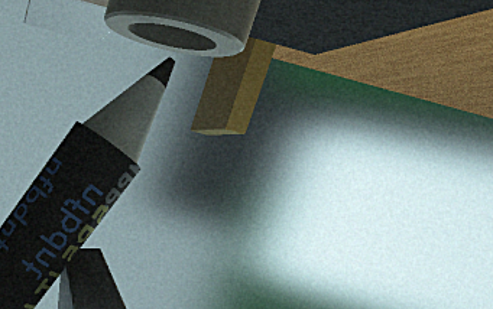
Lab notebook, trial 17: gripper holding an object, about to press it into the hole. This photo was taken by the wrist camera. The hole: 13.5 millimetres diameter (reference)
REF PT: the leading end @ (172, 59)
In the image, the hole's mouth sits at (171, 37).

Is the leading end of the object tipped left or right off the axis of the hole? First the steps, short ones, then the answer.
Leading end at (172, 59)
30 mm back along its center line: (52, 221)
If it were straight, that would be at (113, 249)
The difference has a component of 65.8 px left
At about 6.16 px/mm, that's 65.8 / 6.16 = 10.7 mm
Its back end leans asin(10.7 / 30) = 21° that way, so its leading end points right
Answer: right
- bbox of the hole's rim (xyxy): [127, 22, 216, 50]
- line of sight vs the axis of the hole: 78 degrees
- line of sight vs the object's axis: 77 degrees
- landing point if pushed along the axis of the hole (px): (178, 37)
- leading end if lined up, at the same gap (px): (164, 59)
